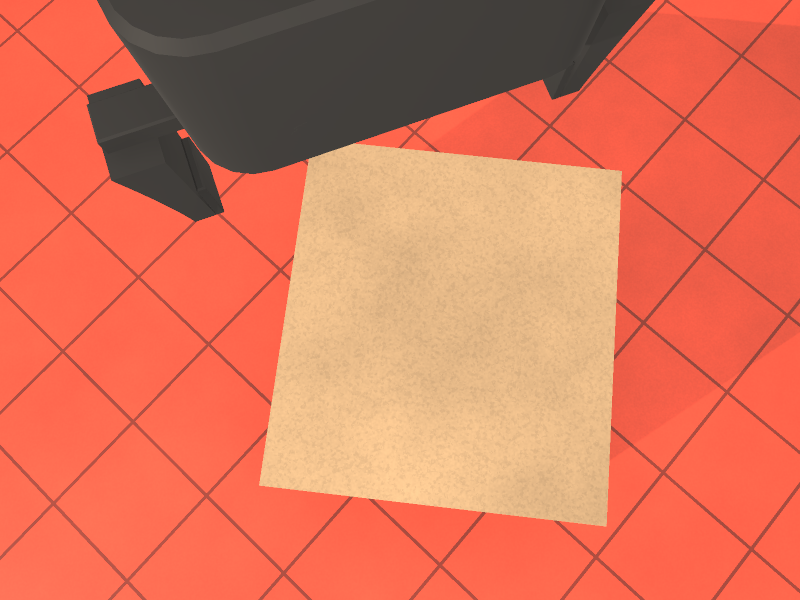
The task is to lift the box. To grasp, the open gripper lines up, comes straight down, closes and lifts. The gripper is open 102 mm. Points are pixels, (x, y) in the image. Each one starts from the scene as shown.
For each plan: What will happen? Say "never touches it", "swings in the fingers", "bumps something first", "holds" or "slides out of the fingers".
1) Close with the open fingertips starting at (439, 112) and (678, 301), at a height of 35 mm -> slides out of the fingers
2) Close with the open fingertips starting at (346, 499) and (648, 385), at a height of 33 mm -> bumps something first
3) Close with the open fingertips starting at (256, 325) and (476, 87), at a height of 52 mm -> slides out of the fingers
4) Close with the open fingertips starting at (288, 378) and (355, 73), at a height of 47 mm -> bumps something first
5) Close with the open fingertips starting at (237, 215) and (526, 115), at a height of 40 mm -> slides out of the fingers
